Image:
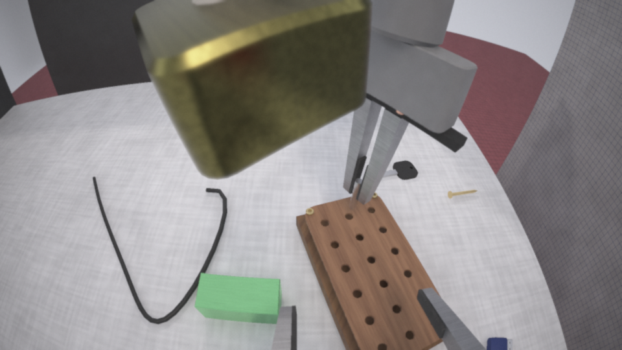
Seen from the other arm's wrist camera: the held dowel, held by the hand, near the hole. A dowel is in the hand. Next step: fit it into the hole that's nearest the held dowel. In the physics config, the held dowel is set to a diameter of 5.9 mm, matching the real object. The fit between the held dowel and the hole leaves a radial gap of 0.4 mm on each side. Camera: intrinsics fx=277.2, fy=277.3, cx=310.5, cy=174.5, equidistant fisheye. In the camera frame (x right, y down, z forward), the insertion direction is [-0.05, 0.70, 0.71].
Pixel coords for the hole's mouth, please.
(349, 216)
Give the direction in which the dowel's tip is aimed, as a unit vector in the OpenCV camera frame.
[-0.06, 0.73, 0.68]
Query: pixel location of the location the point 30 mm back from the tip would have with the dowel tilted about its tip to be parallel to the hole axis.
(358, 183)
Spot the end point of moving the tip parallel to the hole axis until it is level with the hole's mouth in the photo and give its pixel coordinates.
(350, 215)
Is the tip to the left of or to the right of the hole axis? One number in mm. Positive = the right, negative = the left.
0.7
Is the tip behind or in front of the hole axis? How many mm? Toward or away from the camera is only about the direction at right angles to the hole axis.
behind, 1.1 mm
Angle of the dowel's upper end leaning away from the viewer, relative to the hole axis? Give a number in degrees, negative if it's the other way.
3
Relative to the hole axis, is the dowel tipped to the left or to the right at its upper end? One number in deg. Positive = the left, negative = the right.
0
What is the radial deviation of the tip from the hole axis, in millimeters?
1.3 mm
